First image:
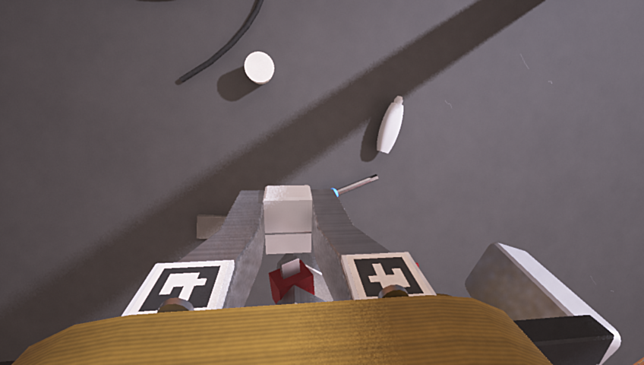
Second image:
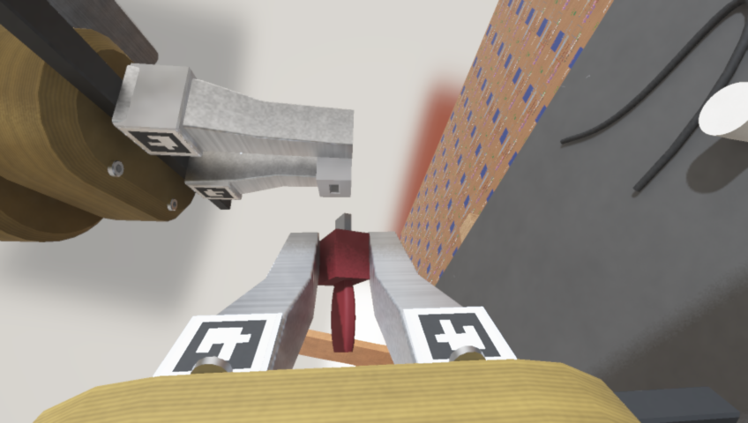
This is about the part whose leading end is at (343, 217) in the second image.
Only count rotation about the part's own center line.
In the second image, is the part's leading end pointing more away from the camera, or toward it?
away

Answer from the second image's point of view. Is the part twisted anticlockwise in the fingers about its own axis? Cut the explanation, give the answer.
no
